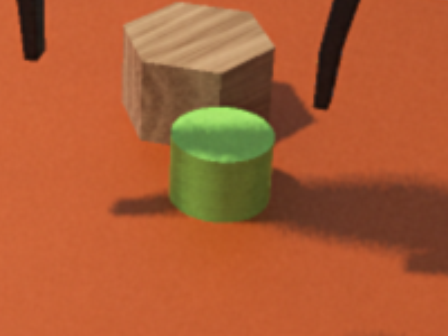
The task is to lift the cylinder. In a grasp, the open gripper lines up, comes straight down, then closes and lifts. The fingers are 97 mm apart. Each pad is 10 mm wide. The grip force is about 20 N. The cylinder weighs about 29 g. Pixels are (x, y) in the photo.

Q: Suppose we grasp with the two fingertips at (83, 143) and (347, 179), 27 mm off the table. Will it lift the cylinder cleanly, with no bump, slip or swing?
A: No.
